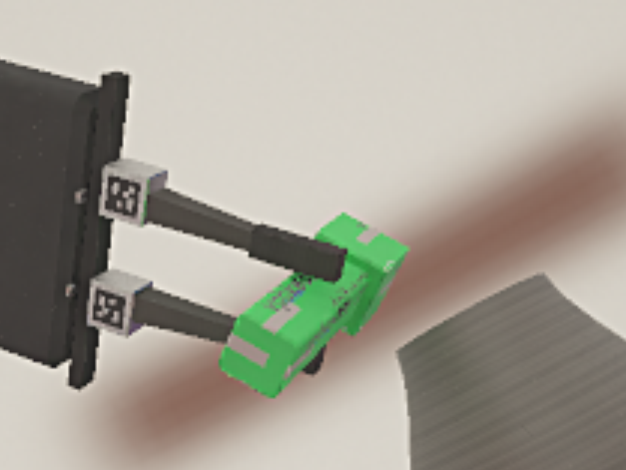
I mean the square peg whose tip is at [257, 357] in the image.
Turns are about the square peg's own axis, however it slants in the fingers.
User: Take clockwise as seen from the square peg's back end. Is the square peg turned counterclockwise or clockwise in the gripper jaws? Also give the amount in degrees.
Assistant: counterclockwise, 13.0°
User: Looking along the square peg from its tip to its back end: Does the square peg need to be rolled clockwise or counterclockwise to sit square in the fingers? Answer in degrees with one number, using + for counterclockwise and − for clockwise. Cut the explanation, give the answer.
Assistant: 13.0
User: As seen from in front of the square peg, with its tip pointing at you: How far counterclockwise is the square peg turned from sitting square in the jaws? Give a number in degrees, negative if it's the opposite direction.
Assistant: -13.0
